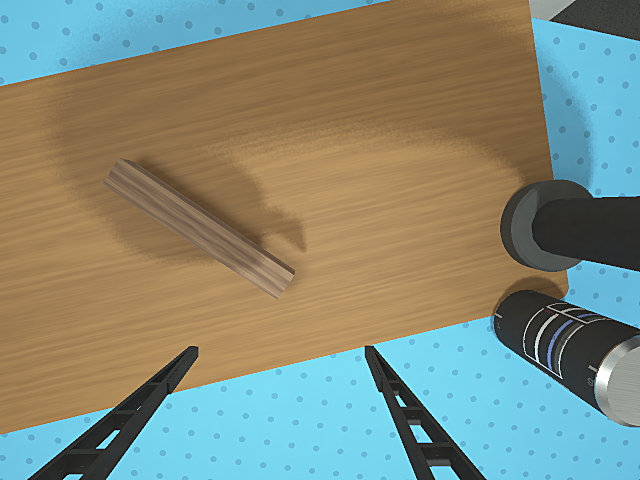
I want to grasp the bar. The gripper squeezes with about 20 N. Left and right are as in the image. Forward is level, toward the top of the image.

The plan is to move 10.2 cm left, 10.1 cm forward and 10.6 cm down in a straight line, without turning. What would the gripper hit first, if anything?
Nothing
